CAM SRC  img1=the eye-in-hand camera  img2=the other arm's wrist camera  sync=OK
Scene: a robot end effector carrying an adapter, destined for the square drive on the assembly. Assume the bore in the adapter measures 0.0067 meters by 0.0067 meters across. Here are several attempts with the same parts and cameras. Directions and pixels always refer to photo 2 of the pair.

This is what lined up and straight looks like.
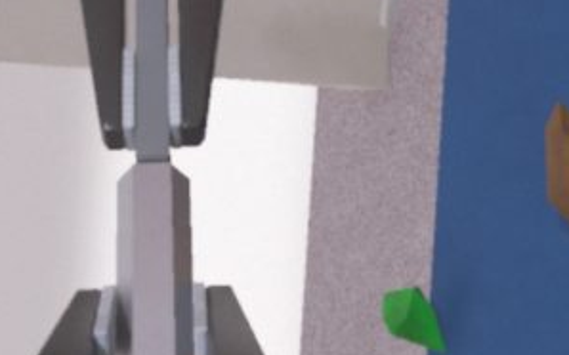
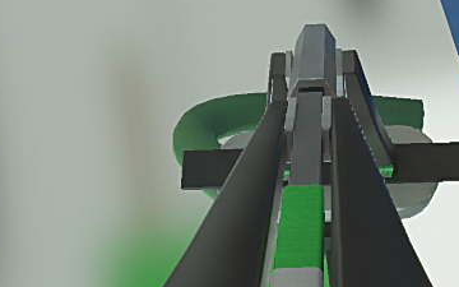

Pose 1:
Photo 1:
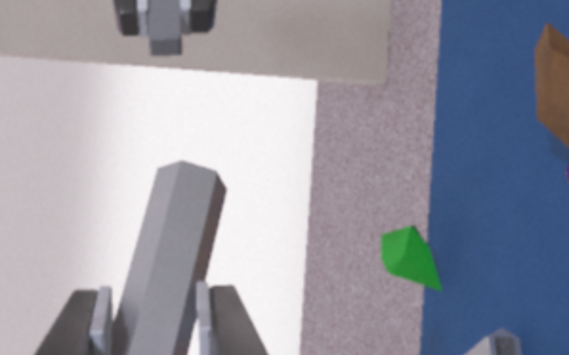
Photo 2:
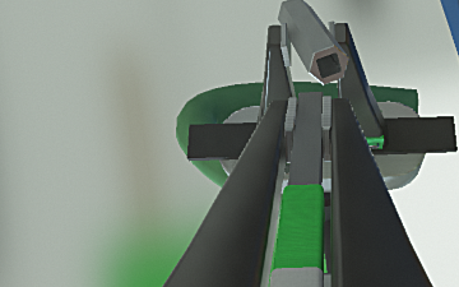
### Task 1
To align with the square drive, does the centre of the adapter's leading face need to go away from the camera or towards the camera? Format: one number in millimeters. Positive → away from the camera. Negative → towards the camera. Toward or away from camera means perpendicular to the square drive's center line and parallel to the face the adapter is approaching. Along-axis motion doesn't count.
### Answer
-0.5

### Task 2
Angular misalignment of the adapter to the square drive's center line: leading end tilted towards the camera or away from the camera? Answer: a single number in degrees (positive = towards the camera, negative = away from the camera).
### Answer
-3

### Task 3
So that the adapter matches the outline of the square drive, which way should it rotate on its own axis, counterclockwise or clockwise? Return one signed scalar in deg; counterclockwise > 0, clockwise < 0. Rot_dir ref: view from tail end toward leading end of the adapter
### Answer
14

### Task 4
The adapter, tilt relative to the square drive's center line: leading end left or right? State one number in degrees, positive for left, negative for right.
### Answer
-15
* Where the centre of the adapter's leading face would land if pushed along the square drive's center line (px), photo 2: [328, 105]

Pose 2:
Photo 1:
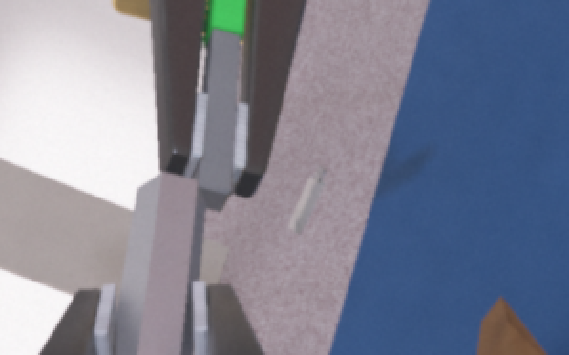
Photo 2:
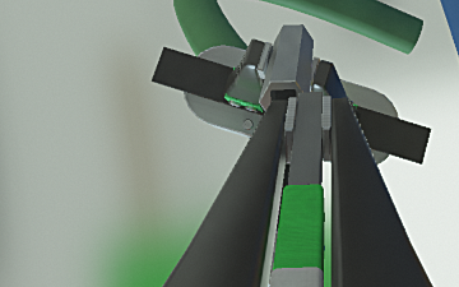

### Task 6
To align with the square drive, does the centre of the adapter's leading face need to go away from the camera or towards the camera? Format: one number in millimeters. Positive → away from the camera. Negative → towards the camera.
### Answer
-1.2

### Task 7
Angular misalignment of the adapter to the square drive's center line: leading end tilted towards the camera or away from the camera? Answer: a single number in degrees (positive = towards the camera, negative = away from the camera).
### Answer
0

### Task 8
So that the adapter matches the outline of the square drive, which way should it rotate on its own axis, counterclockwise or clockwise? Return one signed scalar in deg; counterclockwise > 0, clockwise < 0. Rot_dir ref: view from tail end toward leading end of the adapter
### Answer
0

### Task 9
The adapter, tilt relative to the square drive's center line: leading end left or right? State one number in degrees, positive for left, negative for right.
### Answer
0
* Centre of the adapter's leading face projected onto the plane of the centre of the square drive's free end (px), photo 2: [283, 103]

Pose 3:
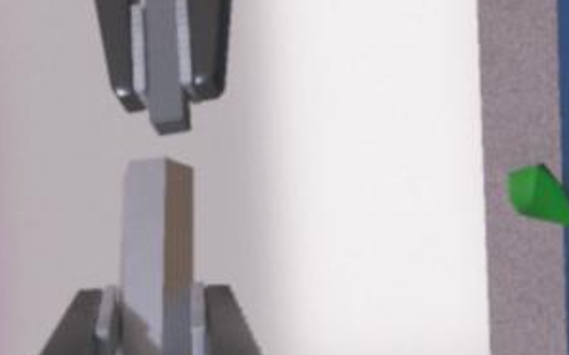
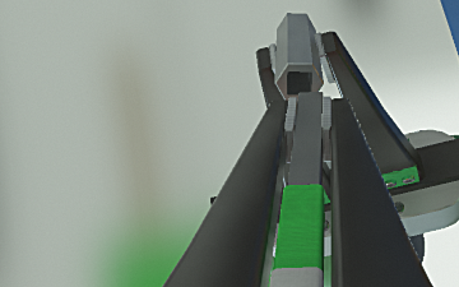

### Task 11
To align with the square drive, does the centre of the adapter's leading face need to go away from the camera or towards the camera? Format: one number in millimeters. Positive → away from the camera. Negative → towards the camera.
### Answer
2.3

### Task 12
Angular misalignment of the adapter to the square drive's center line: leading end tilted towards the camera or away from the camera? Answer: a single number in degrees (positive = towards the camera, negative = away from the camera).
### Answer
1

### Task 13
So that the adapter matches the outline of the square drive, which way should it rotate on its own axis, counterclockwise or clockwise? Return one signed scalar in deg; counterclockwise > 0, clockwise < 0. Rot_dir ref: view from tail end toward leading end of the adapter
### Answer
-5

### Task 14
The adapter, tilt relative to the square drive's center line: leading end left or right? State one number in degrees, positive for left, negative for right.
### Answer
-4
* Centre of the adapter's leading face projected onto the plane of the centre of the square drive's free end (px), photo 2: [298, 93]

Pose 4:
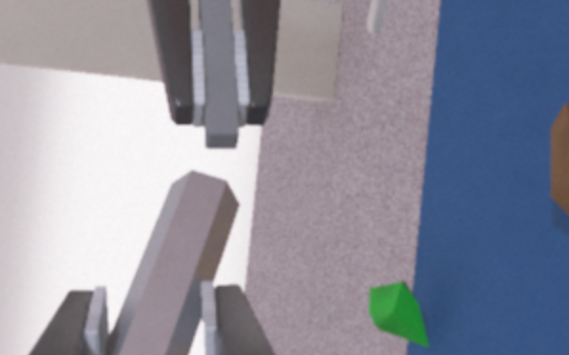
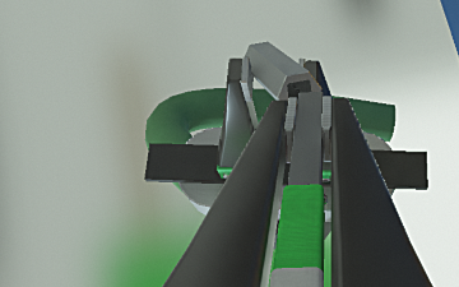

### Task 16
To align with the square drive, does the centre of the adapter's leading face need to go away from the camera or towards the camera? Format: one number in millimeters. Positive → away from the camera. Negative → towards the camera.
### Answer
-2.8

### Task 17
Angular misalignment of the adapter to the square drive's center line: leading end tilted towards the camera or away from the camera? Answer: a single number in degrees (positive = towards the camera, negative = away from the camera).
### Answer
10

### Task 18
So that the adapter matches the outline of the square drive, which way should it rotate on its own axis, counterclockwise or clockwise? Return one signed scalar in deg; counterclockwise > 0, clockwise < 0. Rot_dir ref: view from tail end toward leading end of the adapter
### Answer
3

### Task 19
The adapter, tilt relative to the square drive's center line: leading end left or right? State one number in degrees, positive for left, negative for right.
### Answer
-18
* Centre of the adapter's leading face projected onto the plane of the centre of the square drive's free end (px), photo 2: [297, 111]

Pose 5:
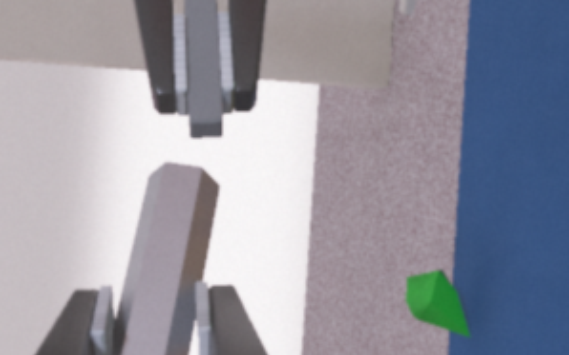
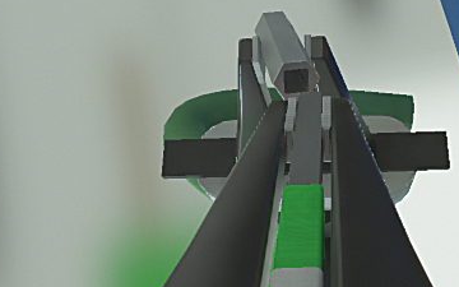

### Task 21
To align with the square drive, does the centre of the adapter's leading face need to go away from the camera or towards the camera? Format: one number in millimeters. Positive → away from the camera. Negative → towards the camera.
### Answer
2.2

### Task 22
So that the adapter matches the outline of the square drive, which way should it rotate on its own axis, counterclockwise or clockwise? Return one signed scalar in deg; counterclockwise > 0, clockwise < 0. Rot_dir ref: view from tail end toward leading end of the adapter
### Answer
0

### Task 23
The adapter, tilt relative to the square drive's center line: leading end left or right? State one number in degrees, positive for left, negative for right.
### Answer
-12
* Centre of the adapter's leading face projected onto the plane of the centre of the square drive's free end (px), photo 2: [294, 92]
